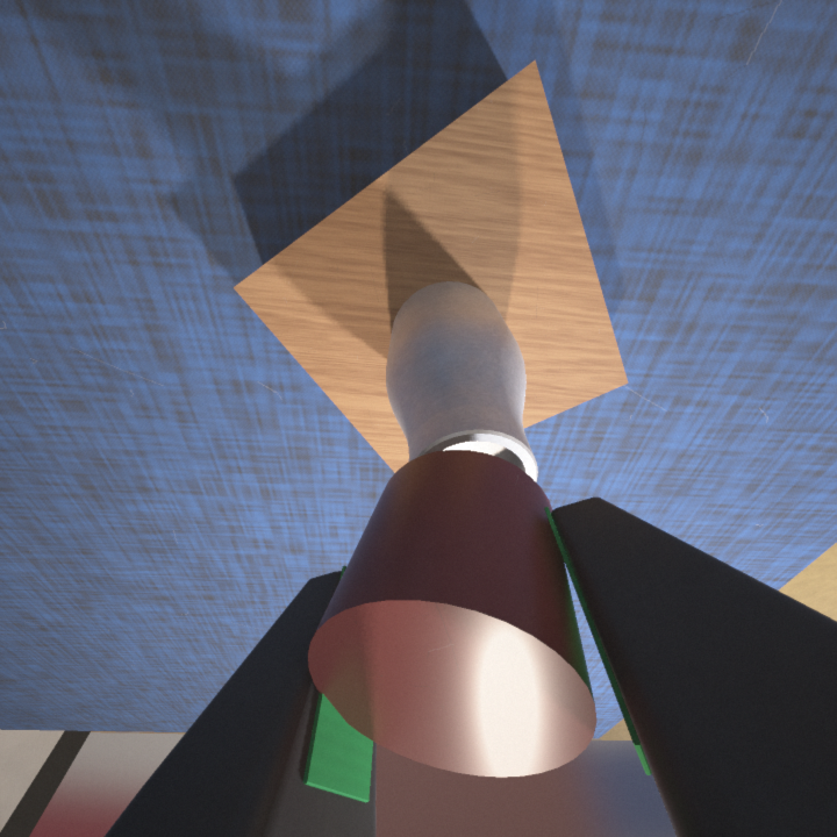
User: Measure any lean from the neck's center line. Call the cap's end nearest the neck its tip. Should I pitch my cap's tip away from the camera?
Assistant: No.
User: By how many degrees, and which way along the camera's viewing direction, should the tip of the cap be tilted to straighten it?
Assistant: 11.6° toward the camera
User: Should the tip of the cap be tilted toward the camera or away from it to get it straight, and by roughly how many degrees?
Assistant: Toward the camera, 11.6°
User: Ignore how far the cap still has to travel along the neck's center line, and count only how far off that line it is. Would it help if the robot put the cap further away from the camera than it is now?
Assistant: No
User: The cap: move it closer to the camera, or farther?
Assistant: Closer
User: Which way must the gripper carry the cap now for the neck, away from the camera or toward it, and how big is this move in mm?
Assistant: Toward the camera, 1 mm.
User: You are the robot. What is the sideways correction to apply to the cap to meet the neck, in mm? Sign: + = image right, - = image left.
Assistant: +3 mm
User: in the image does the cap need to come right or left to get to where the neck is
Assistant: right
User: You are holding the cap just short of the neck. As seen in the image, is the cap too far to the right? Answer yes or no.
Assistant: No
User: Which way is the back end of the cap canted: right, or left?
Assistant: It's canted left.
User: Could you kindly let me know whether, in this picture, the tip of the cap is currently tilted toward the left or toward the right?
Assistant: The tip is tilted toward the right.
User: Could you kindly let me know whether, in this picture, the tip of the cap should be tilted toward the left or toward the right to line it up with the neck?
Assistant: The tip should be tilted toward the left.
